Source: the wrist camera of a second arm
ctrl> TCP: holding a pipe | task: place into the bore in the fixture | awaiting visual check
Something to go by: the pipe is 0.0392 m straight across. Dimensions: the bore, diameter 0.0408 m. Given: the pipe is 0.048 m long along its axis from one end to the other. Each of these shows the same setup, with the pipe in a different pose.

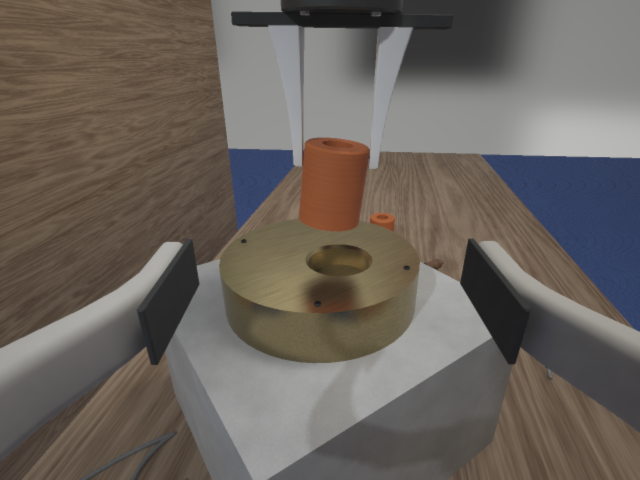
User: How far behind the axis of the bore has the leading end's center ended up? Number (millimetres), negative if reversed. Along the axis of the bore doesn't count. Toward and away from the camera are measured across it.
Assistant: +3.9

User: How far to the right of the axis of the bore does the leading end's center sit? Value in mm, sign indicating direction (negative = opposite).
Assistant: -6.6
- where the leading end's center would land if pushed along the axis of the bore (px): (329, 256)

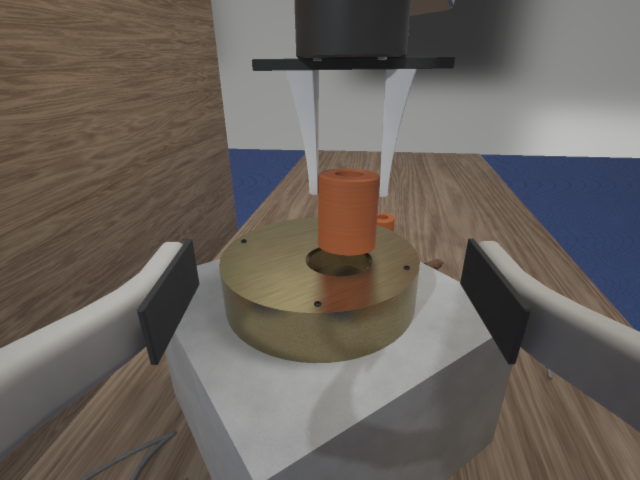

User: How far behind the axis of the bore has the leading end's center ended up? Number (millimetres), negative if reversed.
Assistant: +8.8

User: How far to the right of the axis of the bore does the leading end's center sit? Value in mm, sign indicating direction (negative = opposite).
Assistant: +5.0
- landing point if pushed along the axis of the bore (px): (346, 253)

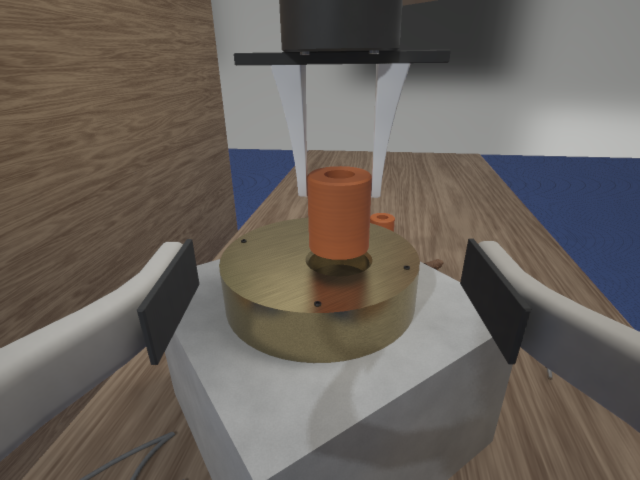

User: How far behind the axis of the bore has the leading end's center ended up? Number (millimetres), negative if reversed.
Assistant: 0.0

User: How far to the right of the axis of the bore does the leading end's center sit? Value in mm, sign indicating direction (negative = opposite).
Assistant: 0.0
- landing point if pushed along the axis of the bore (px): (338, 259)

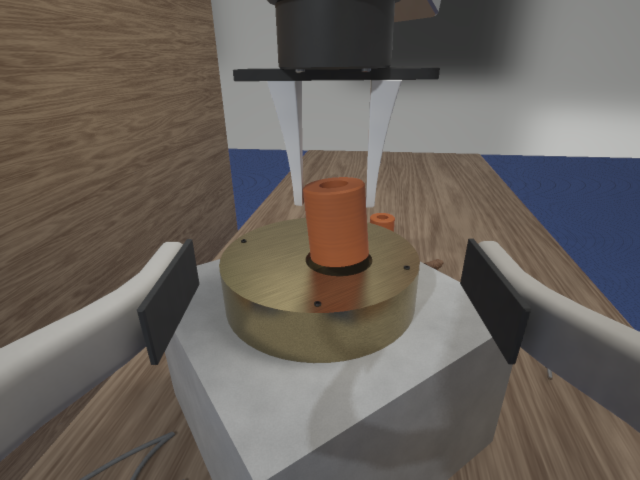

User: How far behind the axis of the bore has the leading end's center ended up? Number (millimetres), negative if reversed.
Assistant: +3.2

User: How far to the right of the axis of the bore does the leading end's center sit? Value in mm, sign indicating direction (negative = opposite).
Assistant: +0.5
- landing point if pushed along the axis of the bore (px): (339, 256)

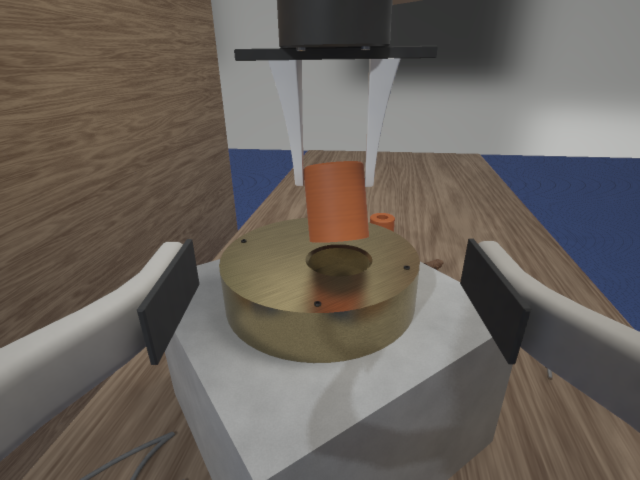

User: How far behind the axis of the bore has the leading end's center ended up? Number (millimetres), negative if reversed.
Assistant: +2.4

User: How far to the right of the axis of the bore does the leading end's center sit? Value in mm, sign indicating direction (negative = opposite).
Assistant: +0.2
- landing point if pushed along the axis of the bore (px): (339, 257)

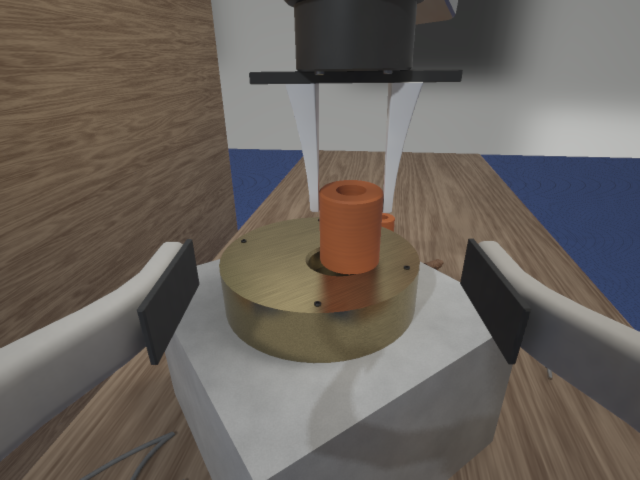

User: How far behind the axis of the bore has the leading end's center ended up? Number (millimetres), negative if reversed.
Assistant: -0.3

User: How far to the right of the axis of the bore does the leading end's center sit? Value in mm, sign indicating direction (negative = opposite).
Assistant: +7.2
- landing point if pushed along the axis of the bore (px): (349, 259)

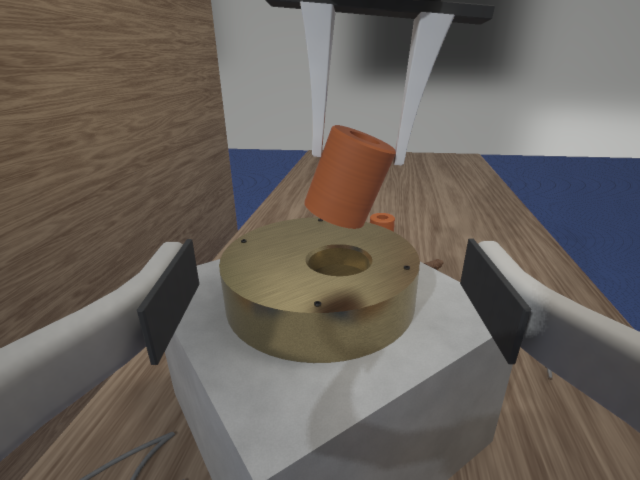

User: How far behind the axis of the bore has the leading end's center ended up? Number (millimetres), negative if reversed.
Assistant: -6.6

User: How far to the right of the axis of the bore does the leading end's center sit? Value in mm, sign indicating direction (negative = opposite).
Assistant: -2.9
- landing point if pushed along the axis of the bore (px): (334, 263)

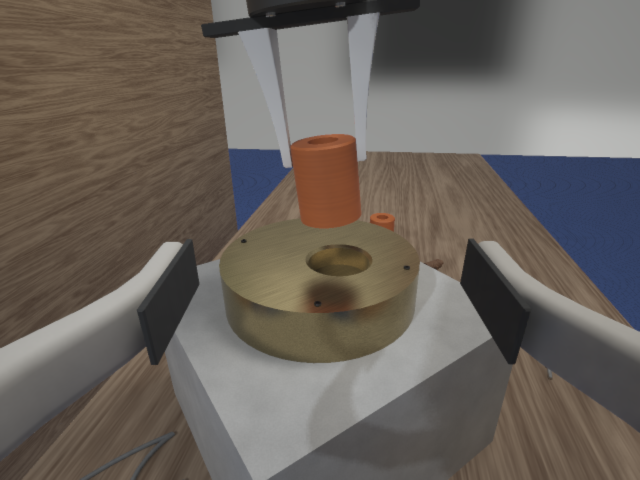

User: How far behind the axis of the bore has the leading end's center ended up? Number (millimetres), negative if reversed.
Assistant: +3.5

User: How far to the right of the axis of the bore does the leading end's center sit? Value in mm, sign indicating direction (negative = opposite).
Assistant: -5.2
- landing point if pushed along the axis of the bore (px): (331, 256)
